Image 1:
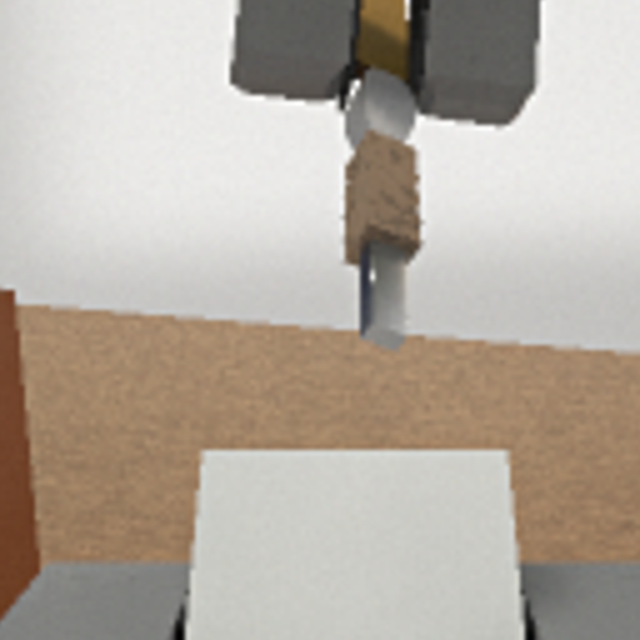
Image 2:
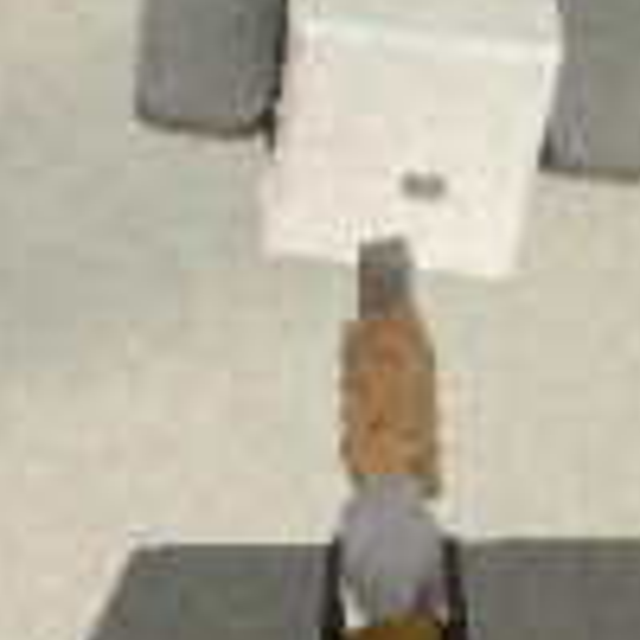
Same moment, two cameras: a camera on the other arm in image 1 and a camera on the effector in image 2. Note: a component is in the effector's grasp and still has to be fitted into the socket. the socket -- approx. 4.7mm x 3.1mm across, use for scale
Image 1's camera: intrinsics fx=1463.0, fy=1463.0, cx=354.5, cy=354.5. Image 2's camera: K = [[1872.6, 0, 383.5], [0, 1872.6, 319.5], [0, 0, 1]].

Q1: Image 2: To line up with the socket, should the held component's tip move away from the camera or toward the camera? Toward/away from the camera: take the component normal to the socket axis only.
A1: Away
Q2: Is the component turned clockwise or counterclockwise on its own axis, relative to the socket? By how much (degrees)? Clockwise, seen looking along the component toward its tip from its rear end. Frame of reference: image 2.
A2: Unclear from this view: probably between 15 degrees counterclockwise and 57 degrees counterclockwise. A closer look or another angle would help.
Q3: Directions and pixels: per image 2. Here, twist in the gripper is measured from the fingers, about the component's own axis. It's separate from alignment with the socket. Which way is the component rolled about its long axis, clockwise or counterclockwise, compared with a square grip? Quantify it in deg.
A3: Can't tell exactly from this view: somewhere between 5 degrees counterclockwise and 48 degrees counterclockwise. A closer look or another angle would help.
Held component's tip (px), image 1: x=384, y=337
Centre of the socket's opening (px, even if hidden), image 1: x=332, y=556
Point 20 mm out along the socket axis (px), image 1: x=334, y=401
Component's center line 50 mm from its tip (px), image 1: x=378, y=54
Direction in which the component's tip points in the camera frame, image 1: [0.00, 0.72, -0.70]
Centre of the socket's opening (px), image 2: x=423, y=187
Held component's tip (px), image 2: x=387, y=249
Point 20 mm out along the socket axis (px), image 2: x=429, y=312
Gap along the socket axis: 21.5 mm
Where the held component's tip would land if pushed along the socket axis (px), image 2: x=384, y=116
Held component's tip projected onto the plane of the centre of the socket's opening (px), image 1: x=387, y=504
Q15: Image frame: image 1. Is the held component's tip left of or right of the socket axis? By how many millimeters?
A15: Right, 5.2 mm
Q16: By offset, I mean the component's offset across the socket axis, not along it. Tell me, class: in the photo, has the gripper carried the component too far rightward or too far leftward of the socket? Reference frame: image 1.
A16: It has carried it too far rightward.
